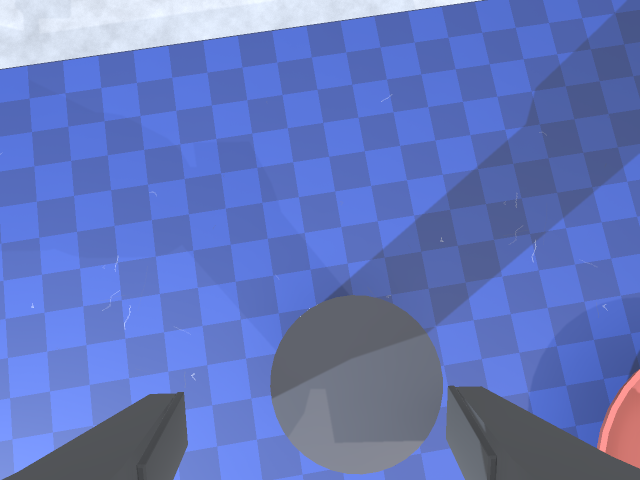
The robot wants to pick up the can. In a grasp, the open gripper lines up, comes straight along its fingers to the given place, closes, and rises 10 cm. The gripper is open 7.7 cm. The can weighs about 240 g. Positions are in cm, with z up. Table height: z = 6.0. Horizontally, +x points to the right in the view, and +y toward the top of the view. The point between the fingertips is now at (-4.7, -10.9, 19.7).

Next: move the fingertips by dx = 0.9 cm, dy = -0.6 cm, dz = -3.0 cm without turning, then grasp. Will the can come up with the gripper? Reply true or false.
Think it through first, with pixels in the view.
Open fingertips: (232, 418) and (448, 413)
Their height above the table: 10.8 cm
Way in: clear.
The fingers overlap it by 2.9 cm from their tips.
Width at the pads: 4.9 cm
Once gripped, the pads press on it about 15° from head-on.
Weight: about 240 g
Center of mass: (343, 360)
The pads can hold that.
Answer: true

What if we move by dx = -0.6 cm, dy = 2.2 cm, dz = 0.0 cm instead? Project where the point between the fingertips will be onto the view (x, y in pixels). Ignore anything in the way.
(295, 339)

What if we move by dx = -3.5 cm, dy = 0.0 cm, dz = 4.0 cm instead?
(151, 455)

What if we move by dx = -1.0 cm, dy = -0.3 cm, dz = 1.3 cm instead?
(280, 438)

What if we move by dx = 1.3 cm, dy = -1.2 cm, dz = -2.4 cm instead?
(355, 437)

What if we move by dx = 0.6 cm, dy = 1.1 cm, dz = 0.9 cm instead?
(336, 381)

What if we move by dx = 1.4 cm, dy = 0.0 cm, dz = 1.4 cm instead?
(368, 426)
